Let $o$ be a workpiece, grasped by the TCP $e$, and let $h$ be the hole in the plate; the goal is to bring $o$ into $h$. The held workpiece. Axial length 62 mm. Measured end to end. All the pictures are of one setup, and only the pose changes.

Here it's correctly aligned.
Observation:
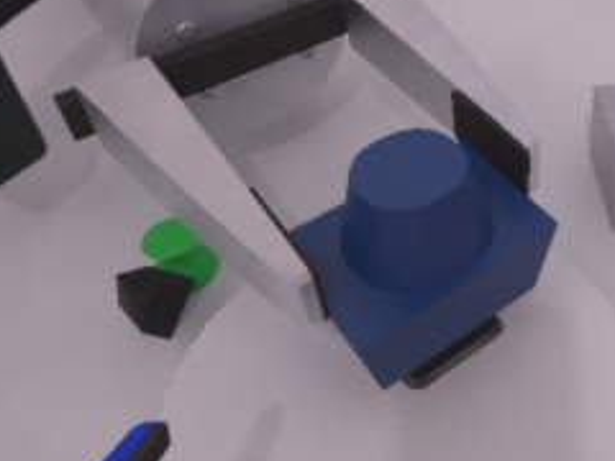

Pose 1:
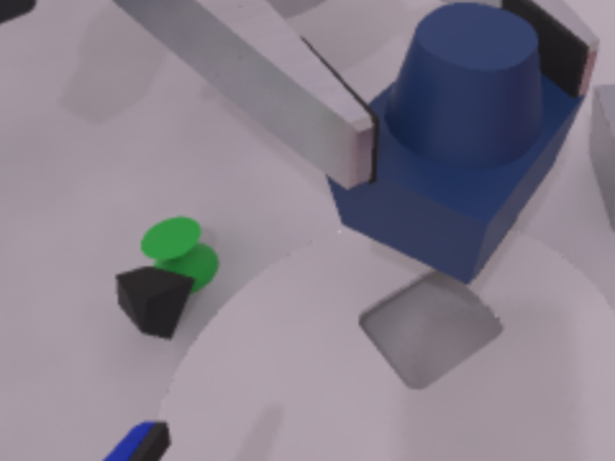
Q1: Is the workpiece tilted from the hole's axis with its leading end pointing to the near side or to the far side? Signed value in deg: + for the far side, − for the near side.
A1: -1
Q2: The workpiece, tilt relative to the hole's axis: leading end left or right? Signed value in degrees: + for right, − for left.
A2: -9
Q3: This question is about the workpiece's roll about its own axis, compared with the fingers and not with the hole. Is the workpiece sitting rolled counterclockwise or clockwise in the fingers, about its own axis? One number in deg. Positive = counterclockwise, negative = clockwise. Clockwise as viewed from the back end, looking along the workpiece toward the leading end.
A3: +25
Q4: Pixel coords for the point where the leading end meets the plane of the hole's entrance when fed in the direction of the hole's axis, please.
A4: [456, 299]
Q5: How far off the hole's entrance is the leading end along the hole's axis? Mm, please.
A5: 30.8 mm

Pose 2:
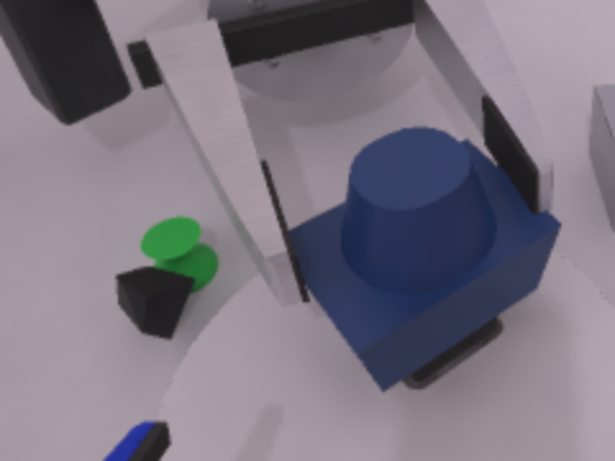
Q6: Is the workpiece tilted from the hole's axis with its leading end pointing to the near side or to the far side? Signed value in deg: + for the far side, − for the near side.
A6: 0
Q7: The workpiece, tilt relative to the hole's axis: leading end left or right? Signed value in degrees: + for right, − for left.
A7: 0
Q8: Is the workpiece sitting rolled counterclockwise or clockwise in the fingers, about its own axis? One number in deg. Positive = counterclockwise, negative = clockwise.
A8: +13
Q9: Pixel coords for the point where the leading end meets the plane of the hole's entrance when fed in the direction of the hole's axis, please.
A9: [432, 327]
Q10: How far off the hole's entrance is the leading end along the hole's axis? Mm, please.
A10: 2.1 mm

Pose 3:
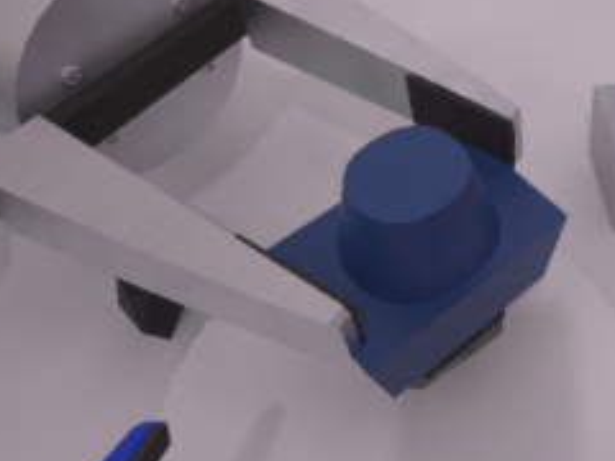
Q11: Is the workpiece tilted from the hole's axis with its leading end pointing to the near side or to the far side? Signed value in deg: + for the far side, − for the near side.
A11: +6
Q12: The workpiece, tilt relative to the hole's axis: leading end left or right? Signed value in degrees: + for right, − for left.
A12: +2
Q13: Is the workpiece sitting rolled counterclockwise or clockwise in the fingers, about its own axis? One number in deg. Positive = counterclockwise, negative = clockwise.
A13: -15
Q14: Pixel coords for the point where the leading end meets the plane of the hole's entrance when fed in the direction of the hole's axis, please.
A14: [439, 333]
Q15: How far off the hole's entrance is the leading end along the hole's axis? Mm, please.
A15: 8.7 mm

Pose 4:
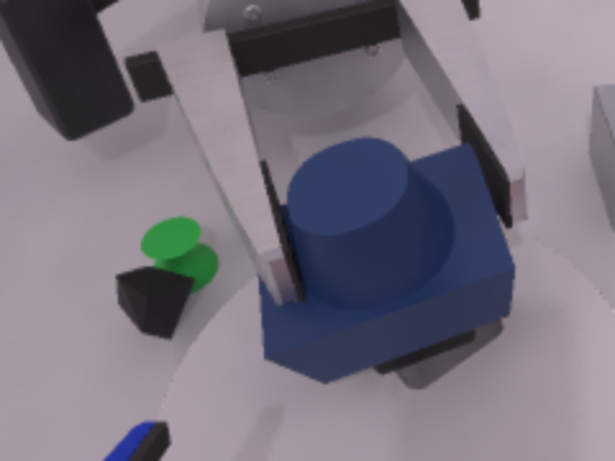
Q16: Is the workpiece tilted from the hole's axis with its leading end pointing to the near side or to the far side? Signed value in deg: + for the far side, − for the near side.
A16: +5
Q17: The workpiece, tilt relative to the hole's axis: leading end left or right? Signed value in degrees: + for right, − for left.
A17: +10
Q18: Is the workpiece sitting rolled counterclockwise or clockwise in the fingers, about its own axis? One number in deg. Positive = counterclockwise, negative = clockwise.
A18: -7
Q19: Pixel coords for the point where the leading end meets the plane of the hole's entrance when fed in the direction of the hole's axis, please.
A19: [420, 326]
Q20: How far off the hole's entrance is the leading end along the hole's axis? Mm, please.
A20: 5.3 mm

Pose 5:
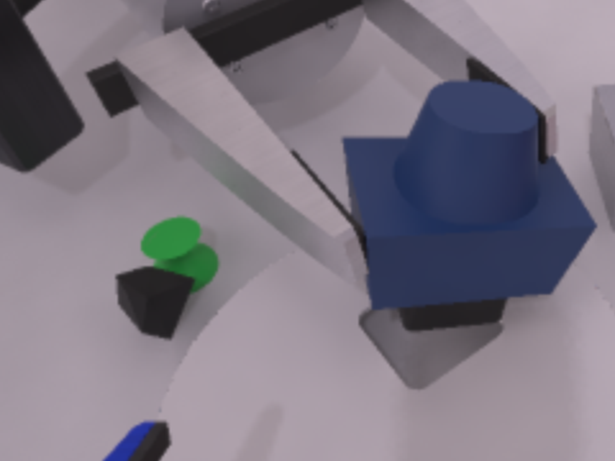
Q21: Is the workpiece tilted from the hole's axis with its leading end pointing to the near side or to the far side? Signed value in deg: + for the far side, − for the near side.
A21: -9
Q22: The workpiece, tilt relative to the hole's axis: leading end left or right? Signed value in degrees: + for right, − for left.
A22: -14
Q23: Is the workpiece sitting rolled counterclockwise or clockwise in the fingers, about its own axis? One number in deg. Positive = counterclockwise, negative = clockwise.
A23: -21
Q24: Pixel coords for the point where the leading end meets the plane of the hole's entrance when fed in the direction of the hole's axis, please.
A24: [444, 308]
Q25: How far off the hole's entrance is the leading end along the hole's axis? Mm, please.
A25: 7.7 mm

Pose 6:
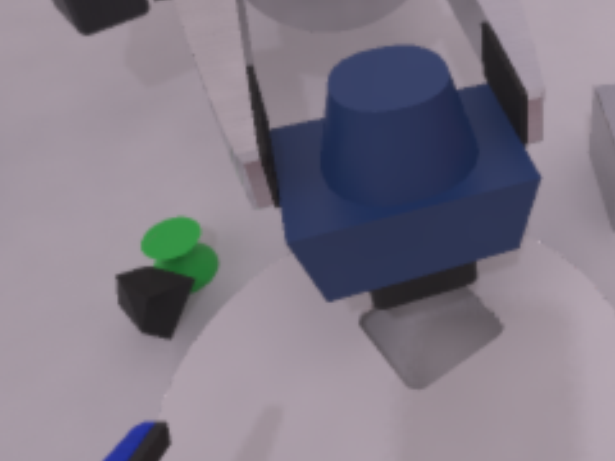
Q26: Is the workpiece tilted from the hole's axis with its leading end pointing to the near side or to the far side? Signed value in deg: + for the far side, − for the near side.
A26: -3
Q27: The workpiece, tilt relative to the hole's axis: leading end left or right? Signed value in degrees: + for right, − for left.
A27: 0
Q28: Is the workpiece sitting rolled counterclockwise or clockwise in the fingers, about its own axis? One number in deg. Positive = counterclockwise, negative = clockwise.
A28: 0
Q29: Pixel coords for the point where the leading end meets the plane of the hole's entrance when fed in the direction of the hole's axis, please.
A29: [422, 304]
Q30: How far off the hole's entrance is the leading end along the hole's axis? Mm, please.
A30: 19.7 mm

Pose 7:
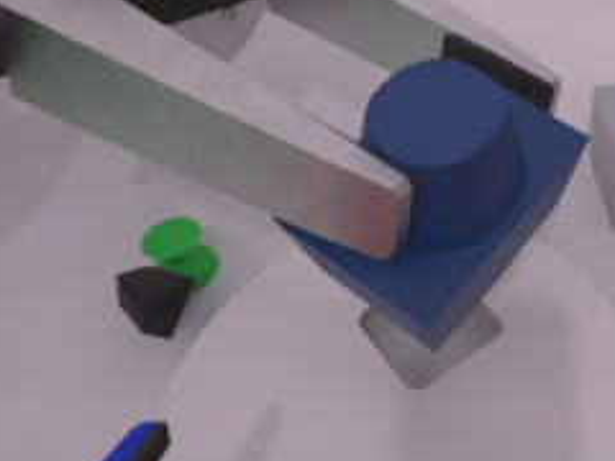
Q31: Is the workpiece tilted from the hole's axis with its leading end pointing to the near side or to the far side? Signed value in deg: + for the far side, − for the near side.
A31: +11
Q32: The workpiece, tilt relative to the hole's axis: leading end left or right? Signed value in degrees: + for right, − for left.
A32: -1
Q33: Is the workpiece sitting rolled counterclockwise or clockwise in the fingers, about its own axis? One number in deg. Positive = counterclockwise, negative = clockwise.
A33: 0
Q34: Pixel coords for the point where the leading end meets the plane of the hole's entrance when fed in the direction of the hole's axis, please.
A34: [453, 328]
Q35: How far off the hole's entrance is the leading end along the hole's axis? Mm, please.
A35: 29.6 mm
